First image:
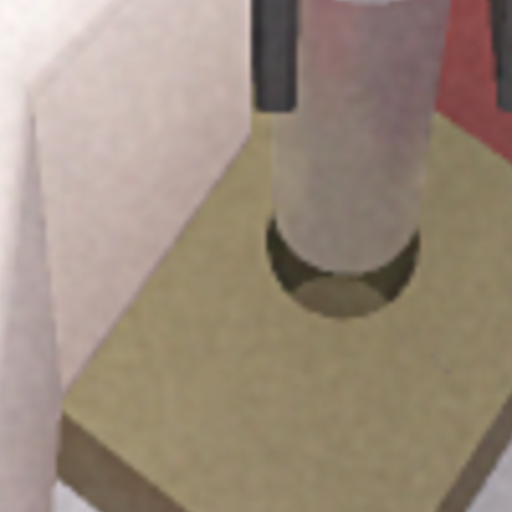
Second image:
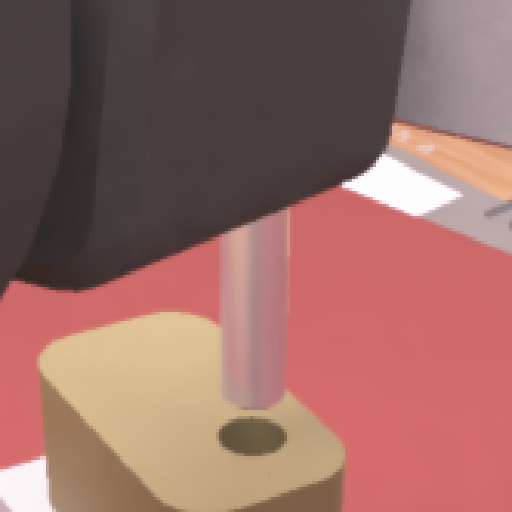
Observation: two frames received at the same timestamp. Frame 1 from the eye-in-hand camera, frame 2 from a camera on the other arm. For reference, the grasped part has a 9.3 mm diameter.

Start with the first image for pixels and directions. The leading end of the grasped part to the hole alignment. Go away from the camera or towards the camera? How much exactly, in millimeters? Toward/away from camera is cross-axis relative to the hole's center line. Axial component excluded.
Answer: 0 mm
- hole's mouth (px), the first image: (342, 240)
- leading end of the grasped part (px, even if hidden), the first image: (346, 204)
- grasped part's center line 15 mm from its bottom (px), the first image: (352, 115)
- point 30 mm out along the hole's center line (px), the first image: (355, 61)
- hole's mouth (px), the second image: (252, 436)
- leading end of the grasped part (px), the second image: (252, 395)
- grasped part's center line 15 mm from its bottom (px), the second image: (254, 303)
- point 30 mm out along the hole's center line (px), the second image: (254, 251)
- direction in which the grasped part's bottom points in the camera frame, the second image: [-0.08, 0.74, 0.66]
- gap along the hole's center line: 7 mm
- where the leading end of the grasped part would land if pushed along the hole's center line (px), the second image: (252, 436)
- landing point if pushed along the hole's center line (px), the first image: (343, 241)
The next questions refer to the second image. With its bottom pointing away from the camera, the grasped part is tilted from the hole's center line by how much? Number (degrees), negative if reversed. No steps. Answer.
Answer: 0
